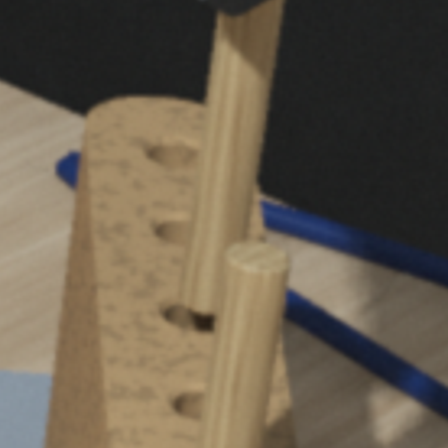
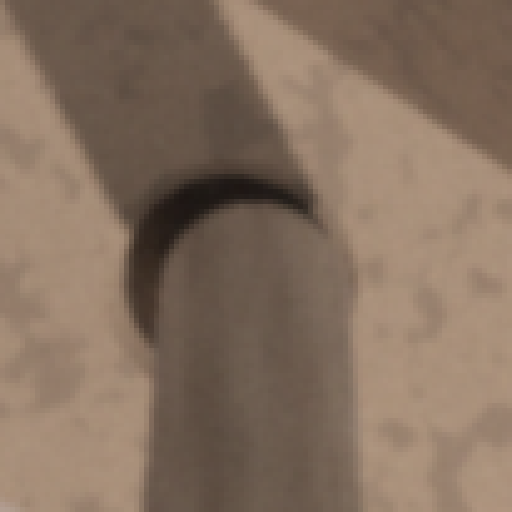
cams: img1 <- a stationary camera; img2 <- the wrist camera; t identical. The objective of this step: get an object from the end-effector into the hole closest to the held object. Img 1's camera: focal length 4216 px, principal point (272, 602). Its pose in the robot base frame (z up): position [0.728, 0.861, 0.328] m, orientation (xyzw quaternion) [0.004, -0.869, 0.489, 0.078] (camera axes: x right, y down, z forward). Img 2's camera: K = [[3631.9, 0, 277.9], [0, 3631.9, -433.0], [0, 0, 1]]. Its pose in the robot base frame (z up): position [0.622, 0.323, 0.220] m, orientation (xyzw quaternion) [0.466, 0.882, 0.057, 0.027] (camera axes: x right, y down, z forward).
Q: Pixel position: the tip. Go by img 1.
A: (207, 302)
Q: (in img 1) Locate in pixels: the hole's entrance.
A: (198, 313)
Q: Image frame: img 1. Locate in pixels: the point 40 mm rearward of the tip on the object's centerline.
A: (247, 32)
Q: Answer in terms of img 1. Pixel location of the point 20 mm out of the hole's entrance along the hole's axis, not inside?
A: (218, 181)
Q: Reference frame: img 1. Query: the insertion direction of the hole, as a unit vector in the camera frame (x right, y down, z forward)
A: [-0.14, 0.85, 0.51]
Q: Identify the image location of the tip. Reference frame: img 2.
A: (254, 292)
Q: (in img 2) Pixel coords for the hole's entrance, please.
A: (229, 283)
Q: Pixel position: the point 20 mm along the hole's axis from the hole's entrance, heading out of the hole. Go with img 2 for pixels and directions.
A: (225, 452)
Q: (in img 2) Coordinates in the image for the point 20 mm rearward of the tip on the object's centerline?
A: (254, 465)
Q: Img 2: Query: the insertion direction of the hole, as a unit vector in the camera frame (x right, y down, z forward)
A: [-0.01, -0.13, 0.99]
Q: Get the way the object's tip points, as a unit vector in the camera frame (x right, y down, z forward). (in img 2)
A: [-0.01, -0.13, 0.99]
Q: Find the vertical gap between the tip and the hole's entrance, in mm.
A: 2.1 mm
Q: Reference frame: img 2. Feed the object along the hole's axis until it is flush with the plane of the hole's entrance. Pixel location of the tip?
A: (254, 276)
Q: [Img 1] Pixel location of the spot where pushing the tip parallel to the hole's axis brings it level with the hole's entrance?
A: (205, 316)
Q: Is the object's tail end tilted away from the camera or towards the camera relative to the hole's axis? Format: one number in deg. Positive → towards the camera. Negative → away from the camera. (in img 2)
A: 0
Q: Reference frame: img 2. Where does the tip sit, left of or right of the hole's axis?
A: right
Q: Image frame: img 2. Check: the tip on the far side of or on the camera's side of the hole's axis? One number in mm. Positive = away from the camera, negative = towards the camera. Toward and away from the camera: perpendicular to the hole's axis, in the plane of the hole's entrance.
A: -0.4
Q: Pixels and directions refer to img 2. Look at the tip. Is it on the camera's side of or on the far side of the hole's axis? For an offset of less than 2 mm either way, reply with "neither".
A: neither
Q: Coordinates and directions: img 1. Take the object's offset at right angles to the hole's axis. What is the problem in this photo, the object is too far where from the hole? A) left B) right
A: B
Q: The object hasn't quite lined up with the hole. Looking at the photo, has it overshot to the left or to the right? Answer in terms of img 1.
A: It has overshot to the right.
